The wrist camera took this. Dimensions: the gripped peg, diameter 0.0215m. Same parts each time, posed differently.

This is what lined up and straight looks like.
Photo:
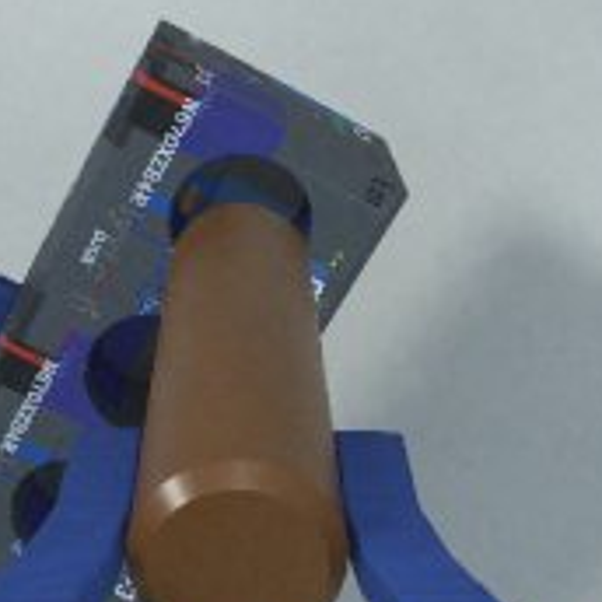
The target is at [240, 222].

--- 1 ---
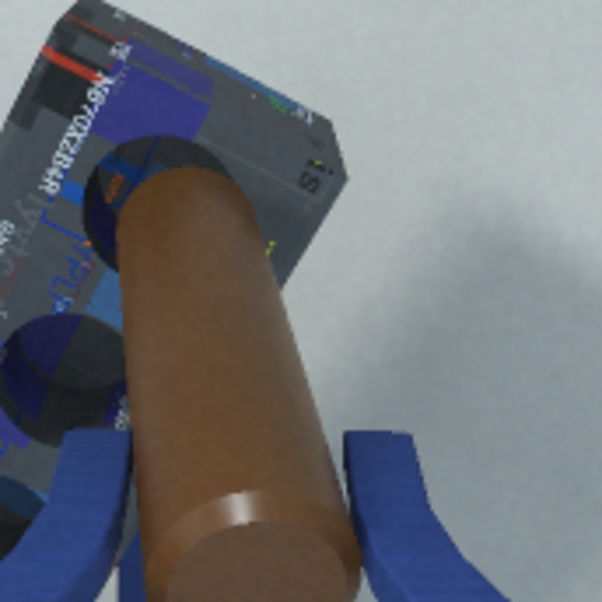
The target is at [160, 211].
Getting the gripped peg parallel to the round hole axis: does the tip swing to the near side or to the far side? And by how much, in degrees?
5° to the far side
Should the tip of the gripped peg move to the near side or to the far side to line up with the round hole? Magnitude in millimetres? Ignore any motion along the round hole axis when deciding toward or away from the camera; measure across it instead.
1.0 mm to the near side
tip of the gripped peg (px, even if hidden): [185, 227]
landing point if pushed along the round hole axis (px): [186, 222]

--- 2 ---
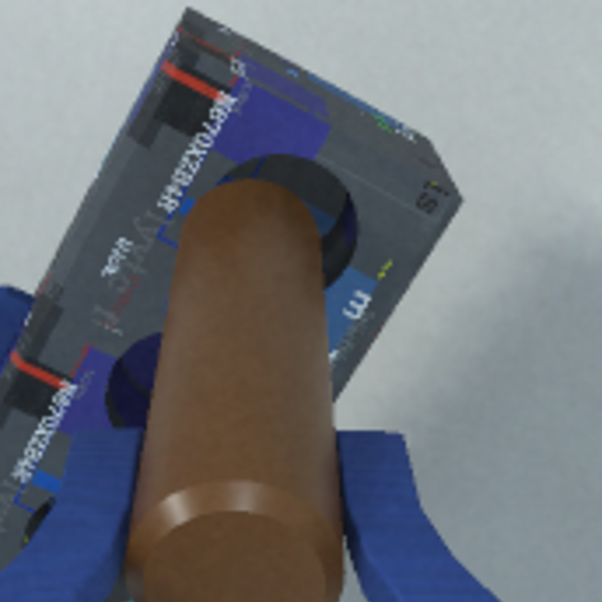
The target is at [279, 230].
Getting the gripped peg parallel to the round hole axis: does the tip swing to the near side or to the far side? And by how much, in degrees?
4° to the far side
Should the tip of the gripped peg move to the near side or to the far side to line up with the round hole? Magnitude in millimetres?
0.8 mm to the near side
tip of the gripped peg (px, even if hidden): [250, 240]
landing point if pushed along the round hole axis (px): [250, 236]

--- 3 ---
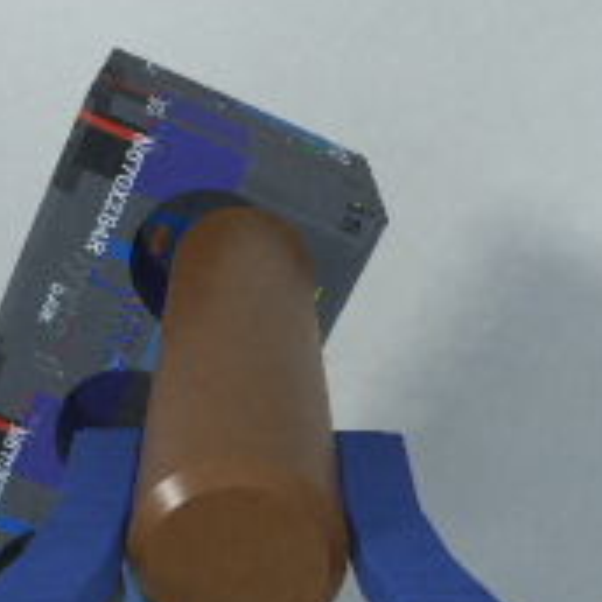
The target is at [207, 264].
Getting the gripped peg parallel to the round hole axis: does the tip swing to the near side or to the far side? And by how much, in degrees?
0°
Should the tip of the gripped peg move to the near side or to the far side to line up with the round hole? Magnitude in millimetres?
0.4 mm to the far side
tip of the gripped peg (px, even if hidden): [240, 268]
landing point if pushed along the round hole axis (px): [240, 263]

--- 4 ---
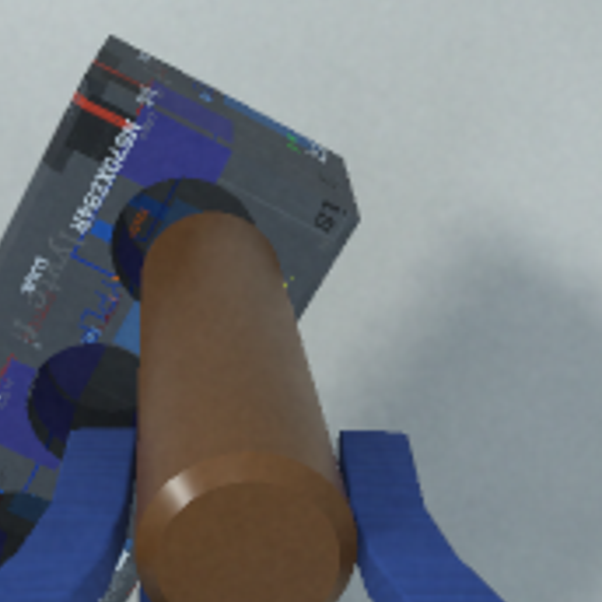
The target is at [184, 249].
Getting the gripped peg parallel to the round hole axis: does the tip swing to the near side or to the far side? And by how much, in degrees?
2° to the near side
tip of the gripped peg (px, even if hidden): [210, 275]
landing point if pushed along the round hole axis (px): [212, 249]

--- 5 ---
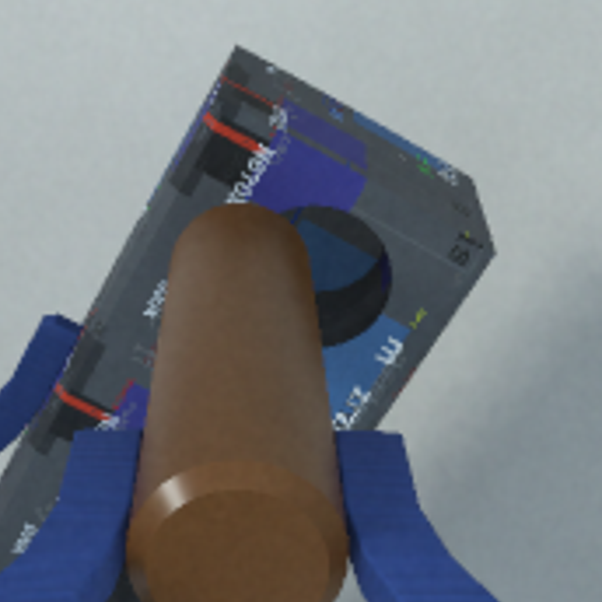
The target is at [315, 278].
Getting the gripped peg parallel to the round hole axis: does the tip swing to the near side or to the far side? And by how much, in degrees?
2° to the near side
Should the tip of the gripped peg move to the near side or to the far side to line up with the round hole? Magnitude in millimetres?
2.7 mm to the far side
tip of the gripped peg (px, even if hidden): [240, 265]
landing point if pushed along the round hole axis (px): [242, 253]

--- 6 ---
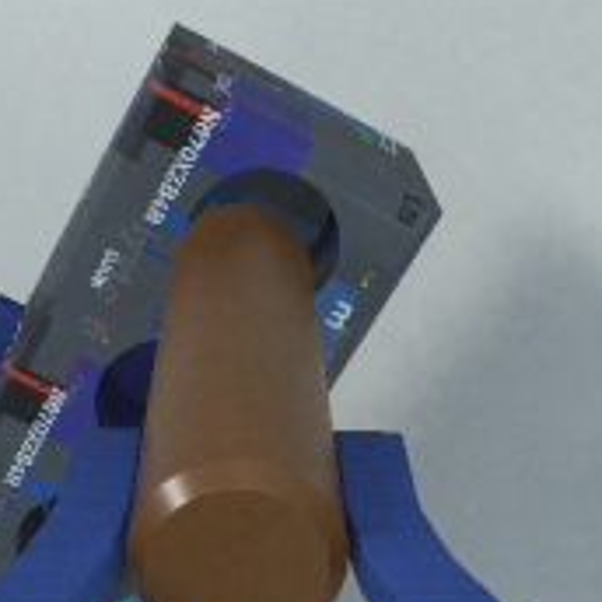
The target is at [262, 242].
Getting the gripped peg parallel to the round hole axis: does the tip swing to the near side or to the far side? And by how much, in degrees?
0°
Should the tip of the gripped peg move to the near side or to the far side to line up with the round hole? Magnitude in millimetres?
1.6 mm to the near side
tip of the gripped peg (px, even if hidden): [240, 265]
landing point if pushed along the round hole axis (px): [240, 252]
